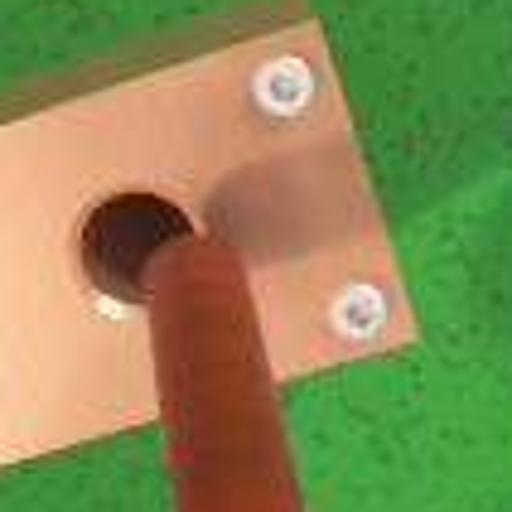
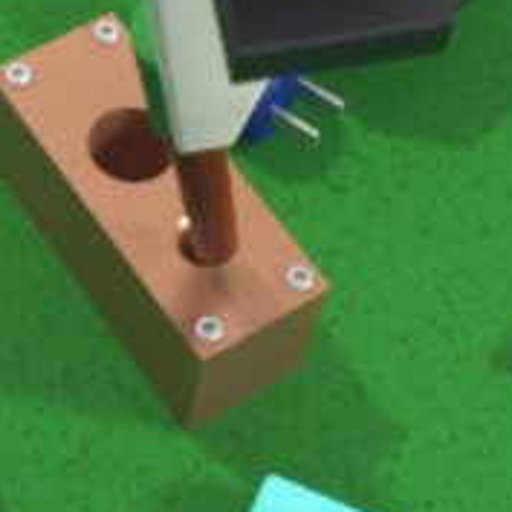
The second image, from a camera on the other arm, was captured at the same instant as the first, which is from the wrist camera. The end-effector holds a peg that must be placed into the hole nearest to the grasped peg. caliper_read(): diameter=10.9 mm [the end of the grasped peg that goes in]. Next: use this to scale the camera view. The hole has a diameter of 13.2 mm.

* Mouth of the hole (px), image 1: x=138, y=253
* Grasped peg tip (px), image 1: x=194, y=279
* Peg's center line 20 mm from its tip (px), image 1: x=216, y=393
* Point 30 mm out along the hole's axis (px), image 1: x=116, y=350
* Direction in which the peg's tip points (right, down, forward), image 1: [-0.03, -0.62, 0.79]
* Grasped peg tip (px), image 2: x=215, y=242
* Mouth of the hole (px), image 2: x=205, y=239
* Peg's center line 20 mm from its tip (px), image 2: x=208, y=205
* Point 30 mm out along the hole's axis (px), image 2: x=220, y=161
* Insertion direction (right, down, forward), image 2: [-0.07, 0.36, 0.93]
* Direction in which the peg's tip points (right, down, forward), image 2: [0.13, 0.18, 0.97]
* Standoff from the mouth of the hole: 8.5 mm
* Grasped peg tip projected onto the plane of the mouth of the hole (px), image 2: x=211, y=262
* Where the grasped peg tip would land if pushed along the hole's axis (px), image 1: x=196, y=255
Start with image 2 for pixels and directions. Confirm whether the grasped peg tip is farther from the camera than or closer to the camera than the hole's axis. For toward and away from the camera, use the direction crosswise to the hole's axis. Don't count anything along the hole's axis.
Closer
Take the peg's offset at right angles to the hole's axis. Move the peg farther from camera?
Yes
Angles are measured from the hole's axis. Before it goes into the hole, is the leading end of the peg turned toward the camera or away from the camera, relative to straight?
away
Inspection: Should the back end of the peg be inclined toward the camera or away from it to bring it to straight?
The back end should be inclined 12.3° away from the camera.
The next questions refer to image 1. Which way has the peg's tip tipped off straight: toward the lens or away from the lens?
Toward the lens, by 12.2°.
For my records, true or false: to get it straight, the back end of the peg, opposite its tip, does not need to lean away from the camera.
True
